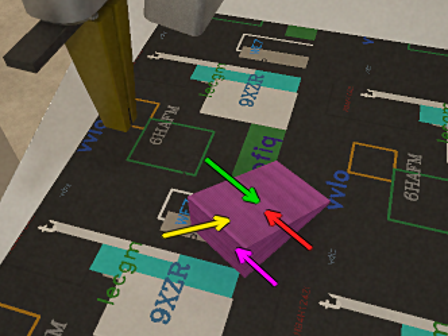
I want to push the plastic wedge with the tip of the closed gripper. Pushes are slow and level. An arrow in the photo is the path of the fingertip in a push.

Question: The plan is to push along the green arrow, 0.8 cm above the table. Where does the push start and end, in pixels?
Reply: From (207, 160) to (256, 200)

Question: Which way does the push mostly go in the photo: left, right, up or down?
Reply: right

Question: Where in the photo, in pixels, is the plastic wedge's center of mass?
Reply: (249, 215)

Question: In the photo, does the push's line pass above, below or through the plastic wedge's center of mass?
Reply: Above it

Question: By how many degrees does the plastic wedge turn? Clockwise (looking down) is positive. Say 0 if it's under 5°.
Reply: 24
